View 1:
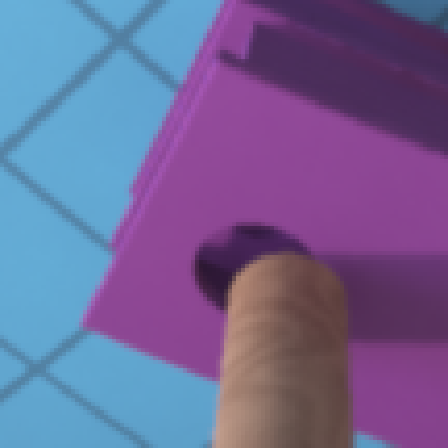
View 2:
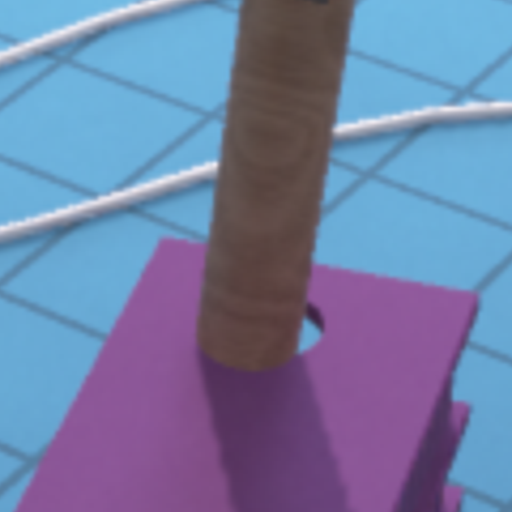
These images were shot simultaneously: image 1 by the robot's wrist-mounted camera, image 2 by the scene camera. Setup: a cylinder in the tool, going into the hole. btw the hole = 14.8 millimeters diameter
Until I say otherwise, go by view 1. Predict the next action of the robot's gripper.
Swing the cylinder's tail end 2° left and 5° away from the camera, pivoting on its tip. Move the cylinder 4 mm left and 3 mm towards the camera. Then push it straight in.
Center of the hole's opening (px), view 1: (256, 274)
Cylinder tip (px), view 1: (288, 301)
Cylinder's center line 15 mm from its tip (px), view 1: (286, 371)
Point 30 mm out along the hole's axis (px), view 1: (229, 441)
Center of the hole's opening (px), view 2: (267, 323)
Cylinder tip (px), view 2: (247, 337)
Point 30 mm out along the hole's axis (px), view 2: (275, 129)
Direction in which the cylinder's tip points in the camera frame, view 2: [-0.07, 0.76, 0.65]
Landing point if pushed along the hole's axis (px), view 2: (247, 342)
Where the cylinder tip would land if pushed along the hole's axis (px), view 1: (289, 297)
